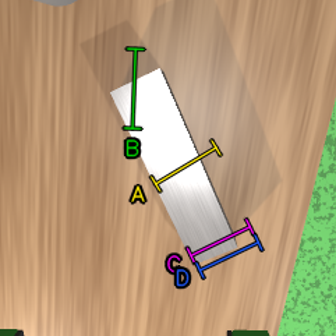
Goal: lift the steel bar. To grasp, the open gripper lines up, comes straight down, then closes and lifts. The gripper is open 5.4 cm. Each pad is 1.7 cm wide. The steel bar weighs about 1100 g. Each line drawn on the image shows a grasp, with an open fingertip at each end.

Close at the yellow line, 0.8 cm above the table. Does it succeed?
Yes.
